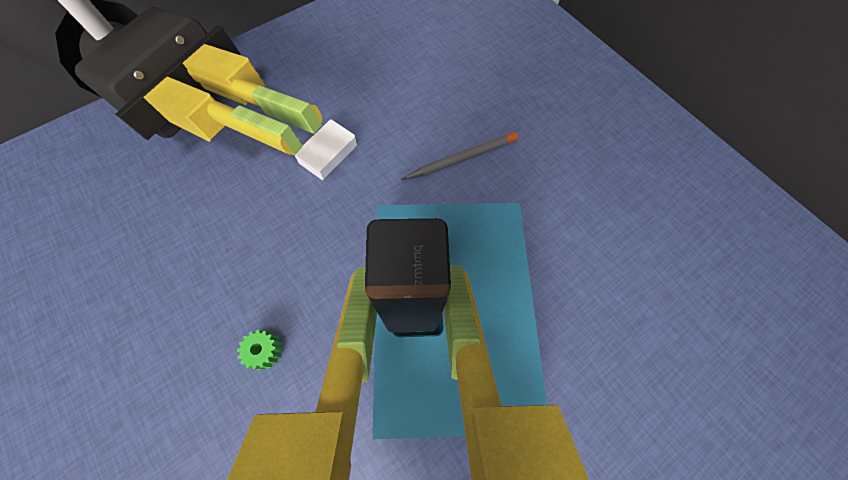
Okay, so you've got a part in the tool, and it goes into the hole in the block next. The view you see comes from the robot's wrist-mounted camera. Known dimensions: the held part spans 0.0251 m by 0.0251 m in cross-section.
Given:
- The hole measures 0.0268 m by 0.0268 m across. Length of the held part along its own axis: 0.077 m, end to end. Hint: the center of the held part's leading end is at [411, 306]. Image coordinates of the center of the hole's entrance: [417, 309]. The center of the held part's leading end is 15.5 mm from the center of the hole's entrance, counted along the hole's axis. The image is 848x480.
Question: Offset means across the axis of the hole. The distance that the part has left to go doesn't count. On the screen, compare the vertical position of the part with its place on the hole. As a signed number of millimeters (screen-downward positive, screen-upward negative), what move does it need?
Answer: -1 mm

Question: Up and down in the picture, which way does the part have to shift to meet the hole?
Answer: Up

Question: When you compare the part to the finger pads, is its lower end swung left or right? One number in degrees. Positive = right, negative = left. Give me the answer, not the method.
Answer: 0.0

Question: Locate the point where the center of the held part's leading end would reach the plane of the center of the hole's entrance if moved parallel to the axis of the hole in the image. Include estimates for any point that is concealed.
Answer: [412, 312]

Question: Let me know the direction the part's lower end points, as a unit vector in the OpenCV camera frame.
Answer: [-0.02, 0.36, 0.93]
